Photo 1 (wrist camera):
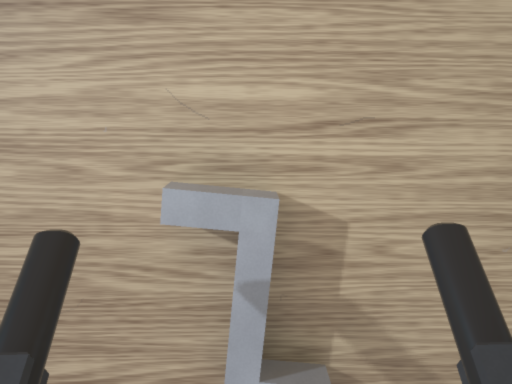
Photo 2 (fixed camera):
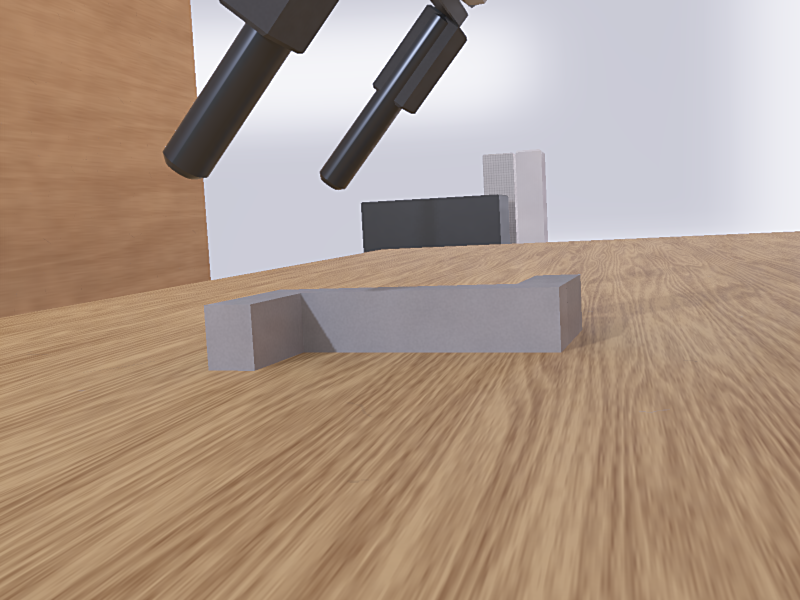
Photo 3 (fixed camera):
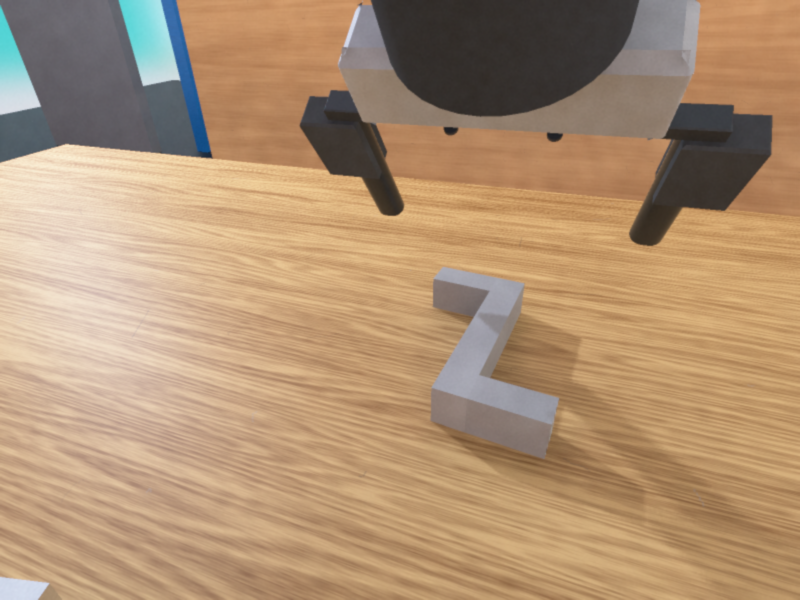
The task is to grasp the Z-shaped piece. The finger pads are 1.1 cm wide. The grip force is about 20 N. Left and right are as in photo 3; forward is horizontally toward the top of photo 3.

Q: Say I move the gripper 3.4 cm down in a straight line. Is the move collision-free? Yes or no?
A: Yes
